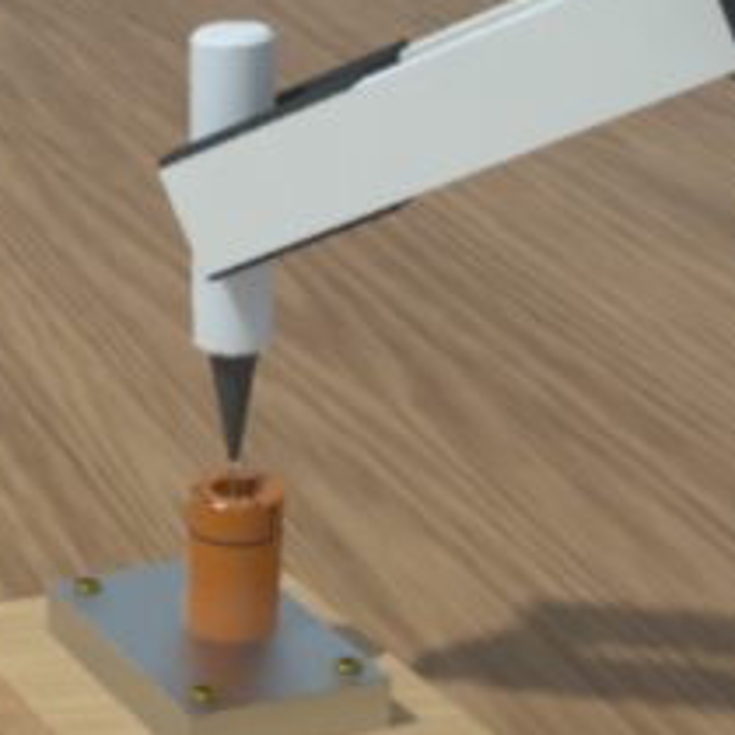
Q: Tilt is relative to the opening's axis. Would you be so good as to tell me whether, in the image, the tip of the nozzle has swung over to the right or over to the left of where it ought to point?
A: It has swung 2.6° over to the right.
